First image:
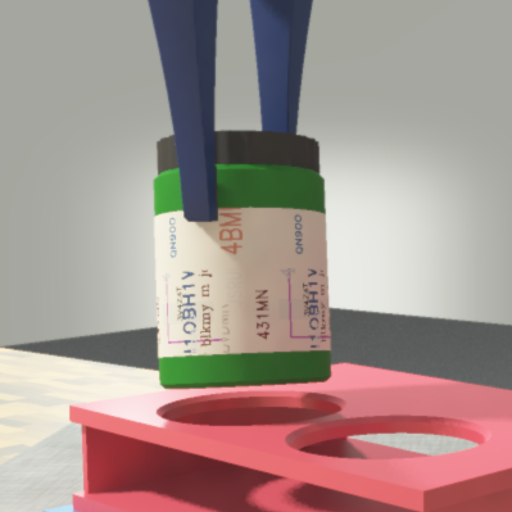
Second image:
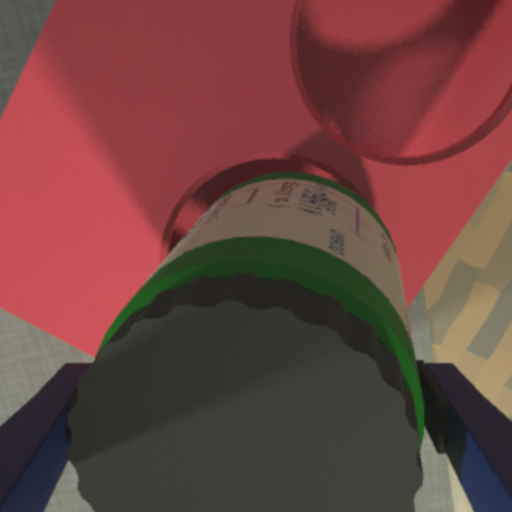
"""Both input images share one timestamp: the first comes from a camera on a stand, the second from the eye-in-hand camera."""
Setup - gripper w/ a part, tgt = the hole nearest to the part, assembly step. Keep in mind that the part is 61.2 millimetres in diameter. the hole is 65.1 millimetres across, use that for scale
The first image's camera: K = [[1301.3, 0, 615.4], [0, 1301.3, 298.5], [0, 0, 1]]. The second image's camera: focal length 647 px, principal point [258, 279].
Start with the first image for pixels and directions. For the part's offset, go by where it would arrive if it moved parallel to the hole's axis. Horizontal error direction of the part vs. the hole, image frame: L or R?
L

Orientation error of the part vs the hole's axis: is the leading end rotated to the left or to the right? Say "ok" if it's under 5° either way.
ok

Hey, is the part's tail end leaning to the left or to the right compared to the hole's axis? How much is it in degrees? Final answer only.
Left, 1°

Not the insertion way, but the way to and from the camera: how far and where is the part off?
4.9 mm too close to the camera

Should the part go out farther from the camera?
Yes

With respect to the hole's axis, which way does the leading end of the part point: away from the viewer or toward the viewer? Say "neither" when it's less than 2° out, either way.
Toward

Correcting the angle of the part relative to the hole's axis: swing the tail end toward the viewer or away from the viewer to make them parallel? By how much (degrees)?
Toward, 9°
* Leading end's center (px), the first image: [247, 385]
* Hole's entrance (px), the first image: [253, 407]
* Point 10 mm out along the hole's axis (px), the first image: [252, 380]
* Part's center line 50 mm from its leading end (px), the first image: [242, 250]
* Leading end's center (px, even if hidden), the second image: [291, 274]
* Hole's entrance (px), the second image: [272, 267]
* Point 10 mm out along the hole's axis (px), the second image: [273, 276]
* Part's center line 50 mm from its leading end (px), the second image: [269, 353]
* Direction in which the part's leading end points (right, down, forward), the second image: [0.14, -0.35, 0.93]
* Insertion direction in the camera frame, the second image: [0.00, -0.28, 0.96]
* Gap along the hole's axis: 9.1 mm
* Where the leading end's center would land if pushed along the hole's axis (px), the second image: [290, 266]
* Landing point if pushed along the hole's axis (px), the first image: [247, 409]
